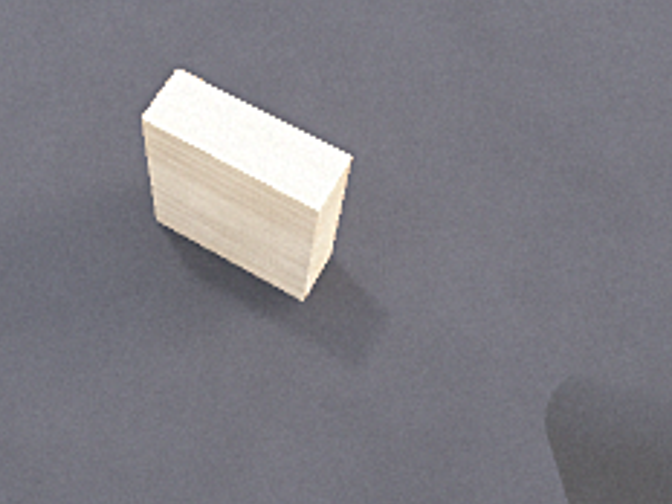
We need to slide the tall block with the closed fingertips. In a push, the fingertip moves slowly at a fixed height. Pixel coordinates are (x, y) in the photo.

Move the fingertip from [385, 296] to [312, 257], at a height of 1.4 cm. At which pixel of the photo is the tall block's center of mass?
[244, 191]

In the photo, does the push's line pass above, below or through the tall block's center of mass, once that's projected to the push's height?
Through it

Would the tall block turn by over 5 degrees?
No.
